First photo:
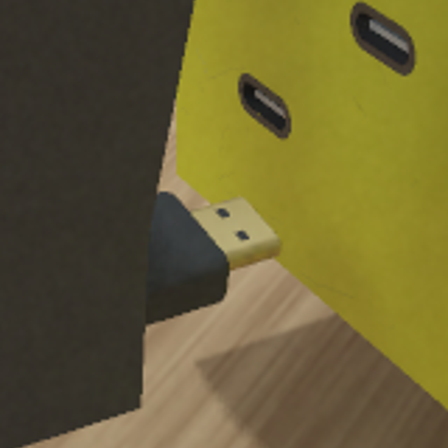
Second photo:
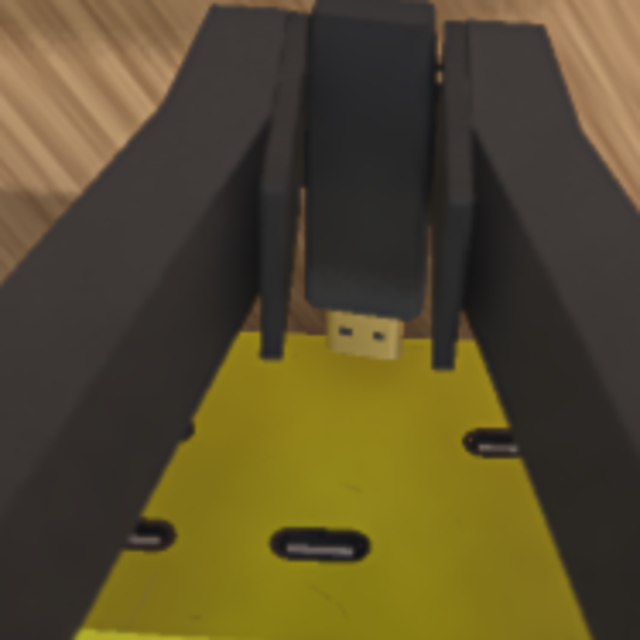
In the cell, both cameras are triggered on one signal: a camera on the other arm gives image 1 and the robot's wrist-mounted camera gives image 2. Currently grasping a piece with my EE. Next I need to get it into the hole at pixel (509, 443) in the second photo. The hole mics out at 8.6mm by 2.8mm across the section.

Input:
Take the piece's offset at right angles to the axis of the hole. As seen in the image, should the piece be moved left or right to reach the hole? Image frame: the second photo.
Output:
Right
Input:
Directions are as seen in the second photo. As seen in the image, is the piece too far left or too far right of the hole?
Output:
Too far left
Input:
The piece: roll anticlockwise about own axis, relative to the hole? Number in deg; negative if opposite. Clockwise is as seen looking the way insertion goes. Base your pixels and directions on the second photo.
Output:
-9.7
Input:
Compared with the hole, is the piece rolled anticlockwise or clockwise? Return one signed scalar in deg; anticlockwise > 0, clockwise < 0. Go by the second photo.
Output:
-9.7
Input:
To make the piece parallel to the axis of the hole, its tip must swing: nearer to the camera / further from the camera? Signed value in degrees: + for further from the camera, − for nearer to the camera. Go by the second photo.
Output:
0.2
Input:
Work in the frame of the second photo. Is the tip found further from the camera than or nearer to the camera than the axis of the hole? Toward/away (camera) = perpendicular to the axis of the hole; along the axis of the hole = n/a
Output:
further
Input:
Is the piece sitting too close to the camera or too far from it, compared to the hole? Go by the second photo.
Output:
Too far
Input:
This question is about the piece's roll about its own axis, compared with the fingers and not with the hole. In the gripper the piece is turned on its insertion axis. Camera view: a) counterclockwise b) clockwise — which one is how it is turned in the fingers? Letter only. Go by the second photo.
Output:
b
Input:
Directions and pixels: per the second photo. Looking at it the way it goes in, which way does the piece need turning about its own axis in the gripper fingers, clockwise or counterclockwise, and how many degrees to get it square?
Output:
9.7° counterclockwise
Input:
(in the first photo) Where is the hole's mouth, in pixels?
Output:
[264, 105]
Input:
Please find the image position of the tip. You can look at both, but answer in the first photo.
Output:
[260, 225]
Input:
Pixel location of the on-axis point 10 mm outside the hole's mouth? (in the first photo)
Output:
[181, 126]
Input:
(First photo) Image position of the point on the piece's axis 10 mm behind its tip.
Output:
[169, 252]
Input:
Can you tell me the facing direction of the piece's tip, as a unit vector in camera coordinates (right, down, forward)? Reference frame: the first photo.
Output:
[0.78, -0.26, 0.56]
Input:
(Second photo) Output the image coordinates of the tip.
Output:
[364, 350]
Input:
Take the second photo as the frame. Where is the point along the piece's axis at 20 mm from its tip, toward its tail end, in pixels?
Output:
[368, 199]
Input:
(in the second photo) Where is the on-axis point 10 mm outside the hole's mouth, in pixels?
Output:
[517, 377]
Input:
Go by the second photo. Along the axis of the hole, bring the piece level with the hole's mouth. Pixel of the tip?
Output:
[362, 420]
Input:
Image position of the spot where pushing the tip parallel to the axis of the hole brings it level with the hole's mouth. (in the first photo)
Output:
[350, 198]
